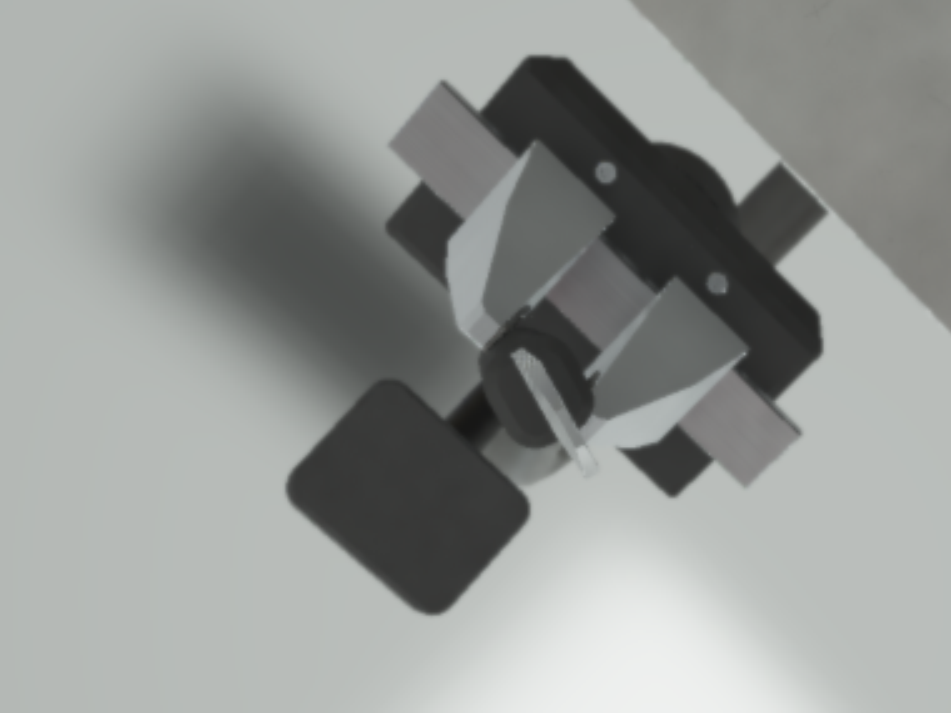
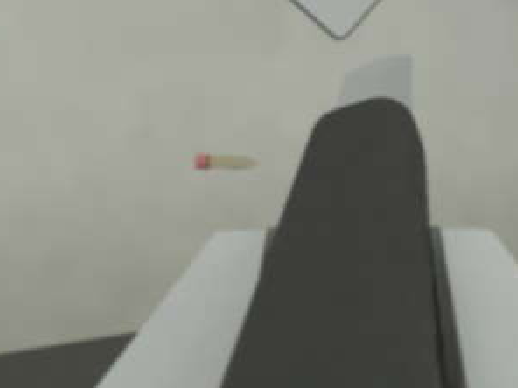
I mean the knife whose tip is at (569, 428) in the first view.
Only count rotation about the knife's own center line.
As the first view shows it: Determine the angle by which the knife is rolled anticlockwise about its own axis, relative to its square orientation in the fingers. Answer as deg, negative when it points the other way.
-18.0

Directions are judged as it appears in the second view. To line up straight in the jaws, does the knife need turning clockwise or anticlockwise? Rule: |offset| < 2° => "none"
Clockwise
